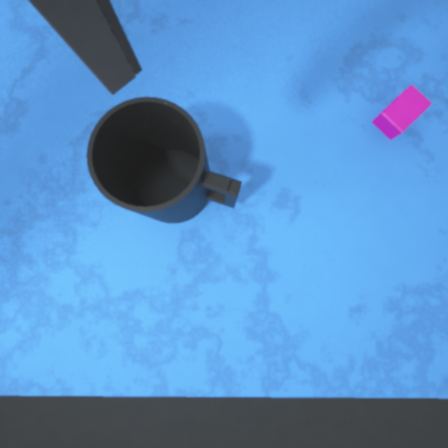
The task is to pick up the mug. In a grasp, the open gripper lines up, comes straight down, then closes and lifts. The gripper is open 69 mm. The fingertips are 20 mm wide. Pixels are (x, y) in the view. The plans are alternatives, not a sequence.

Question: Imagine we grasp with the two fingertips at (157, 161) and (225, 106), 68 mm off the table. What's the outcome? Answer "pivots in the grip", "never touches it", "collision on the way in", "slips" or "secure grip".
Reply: secure grip

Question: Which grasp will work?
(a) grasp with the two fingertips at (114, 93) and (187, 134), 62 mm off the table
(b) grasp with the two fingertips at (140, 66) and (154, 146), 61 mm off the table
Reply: (b)

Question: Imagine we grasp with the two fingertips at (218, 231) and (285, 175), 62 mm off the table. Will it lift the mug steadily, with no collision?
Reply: No.
